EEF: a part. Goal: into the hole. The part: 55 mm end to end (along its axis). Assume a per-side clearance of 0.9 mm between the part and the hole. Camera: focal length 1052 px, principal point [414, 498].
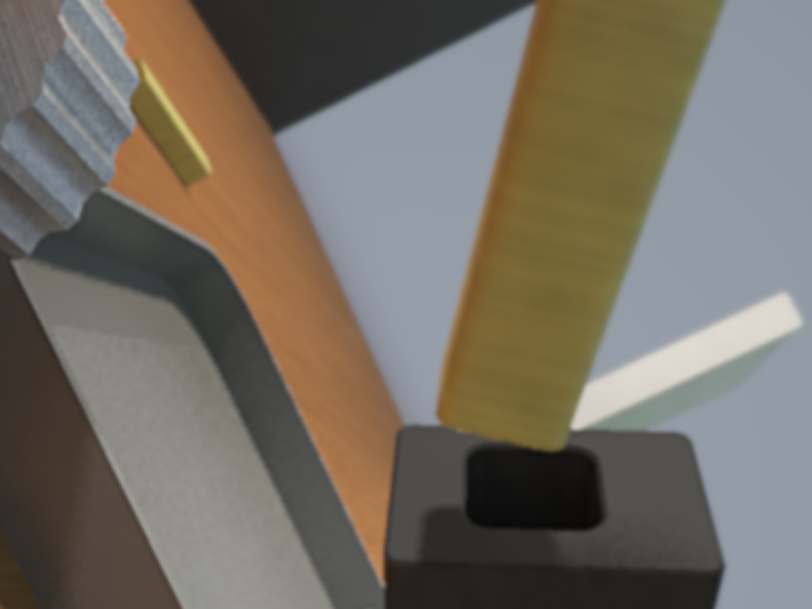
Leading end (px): [500, 405]
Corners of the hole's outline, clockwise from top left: [466, 444], [594, 447], [605, 529], [464, 525]
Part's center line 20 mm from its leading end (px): [561, 208]
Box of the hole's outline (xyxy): [464, 444, 605, 529]

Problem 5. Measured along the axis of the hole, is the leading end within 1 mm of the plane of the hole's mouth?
No
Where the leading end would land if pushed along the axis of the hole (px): [494, 504]
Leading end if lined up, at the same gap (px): [540, 386]
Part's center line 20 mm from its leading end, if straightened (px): [512, 203]

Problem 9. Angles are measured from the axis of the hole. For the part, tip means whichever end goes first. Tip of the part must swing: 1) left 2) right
2

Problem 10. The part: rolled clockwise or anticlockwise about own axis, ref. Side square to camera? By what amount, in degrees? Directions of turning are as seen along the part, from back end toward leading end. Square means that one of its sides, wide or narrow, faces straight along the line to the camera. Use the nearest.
Anticlockwise, 8°

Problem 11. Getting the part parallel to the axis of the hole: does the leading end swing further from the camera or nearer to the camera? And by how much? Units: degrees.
Further, 1°

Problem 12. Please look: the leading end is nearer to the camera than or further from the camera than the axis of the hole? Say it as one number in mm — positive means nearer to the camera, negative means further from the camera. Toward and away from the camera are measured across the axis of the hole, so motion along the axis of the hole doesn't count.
3.8
